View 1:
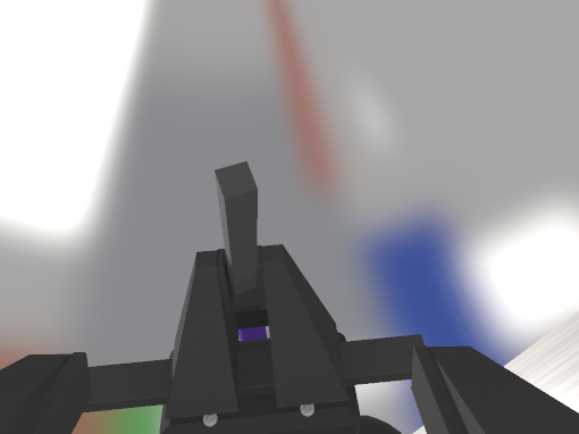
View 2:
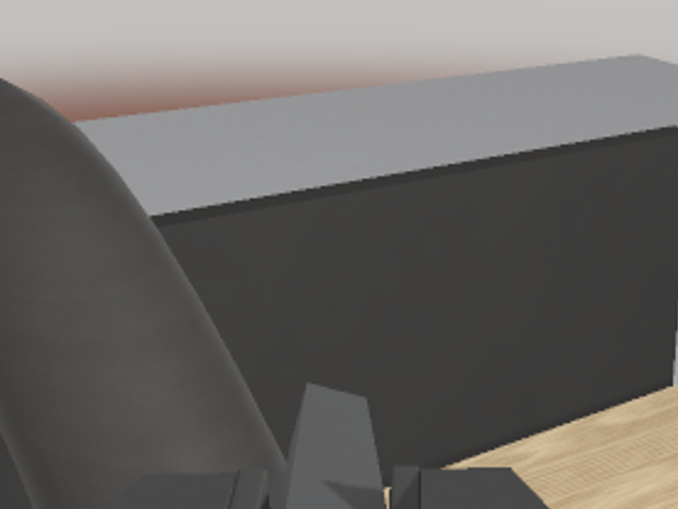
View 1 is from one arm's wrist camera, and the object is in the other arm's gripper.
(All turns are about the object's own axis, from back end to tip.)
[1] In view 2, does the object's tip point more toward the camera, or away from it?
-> Away

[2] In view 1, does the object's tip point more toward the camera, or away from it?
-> Toward

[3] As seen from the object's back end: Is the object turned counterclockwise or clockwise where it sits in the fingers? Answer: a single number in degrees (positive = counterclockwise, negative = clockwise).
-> -16
